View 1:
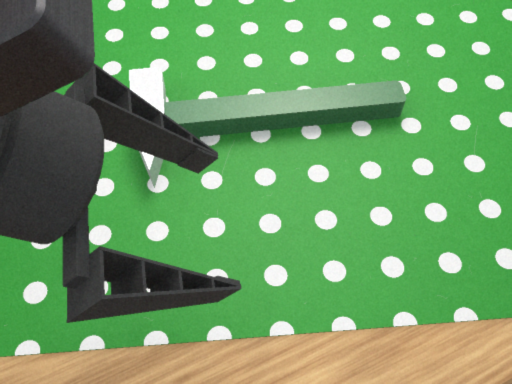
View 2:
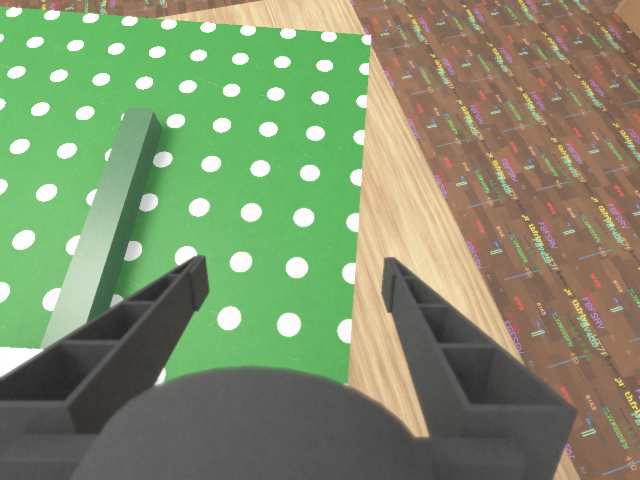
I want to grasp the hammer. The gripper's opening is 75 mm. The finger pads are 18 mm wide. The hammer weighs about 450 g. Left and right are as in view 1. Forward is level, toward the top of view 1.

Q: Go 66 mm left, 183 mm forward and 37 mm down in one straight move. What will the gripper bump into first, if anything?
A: Nothing
